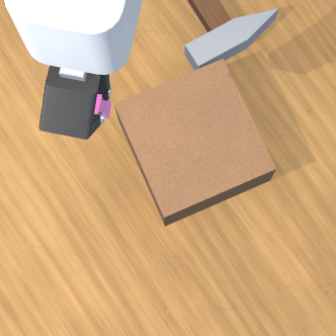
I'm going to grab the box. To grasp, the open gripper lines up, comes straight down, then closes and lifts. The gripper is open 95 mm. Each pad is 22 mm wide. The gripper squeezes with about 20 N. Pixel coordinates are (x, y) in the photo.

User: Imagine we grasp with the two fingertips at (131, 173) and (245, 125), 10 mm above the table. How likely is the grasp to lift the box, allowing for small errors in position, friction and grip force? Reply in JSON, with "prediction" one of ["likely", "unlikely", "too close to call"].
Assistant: {"prediction": "too close to call"}
